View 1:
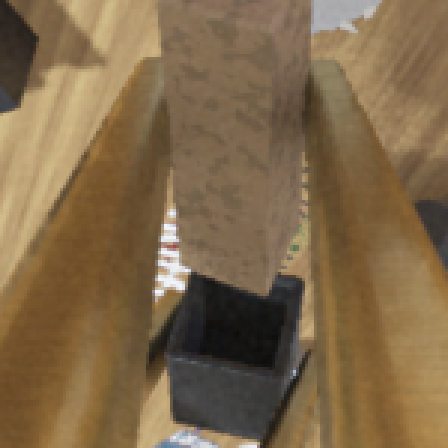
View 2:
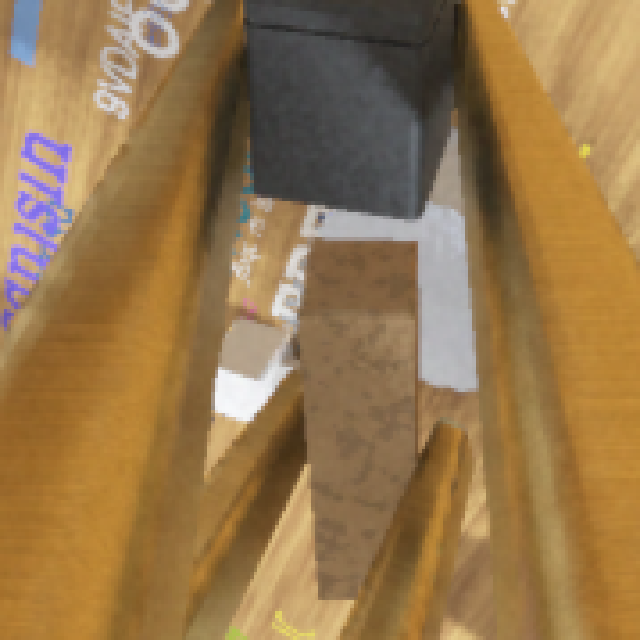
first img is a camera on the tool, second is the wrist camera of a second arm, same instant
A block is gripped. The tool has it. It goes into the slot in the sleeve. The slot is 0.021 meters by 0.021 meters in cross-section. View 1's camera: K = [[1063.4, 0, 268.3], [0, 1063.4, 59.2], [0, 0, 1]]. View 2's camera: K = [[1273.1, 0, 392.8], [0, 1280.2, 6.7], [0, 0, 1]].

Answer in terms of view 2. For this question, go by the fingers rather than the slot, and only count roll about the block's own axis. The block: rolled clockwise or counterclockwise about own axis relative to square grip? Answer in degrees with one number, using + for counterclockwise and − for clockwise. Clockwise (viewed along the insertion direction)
-22
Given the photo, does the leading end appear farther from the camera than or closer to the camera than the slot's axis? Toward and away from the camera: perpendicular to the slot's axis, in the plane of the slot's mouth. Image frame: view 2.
Farther
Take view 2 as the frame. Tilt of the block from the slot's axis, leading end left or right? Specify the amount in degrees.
2° left
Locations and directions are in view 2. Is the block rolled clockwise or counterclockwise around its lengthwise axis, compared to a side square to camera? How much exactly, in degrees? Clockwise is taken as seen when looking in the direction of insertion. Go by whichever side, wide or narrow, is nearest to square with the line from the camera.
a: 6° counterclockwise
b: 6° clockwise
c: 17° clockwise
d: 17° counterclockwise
a
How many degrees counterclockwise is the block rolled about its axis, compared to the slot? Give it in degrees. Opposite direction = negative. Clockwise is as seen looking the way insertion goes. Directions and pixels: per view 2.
-10
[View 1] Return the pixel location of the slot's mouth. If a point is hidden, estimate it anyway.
[237, 315]
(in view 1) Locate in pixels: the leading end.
[240, 246]
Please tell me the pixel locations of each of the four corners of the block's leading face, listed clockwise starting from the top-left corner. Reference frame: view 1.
[219, 202], [294, 228], [263, 294], [185, 266]
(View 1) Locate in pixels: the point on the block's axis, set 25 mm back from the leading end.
[239, 173]
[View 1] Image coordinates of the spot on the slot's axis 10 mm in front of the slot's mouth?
[238, 293]
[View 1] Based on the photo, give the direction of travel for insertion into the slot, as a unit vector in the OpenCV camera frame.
[-0.03, 0.67, 0.74]
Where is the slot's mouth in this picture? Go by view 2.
[356, 158]
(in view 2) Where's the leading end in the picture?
[360, 273]
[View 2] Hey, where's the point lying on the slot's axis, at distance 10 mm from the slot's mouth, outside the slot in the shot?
[356, 208]
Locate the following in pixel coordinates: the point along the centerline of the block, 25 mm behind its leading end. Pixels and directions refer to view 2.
[364, 378]
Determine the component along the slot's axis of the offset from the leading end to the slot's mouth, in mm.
25
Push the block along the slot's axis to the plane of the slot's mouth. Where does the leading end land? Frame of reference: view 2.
[360, 151]
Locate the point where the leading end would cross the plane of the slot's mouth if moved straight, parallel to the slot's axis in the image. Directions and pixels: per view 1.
[238, 307]
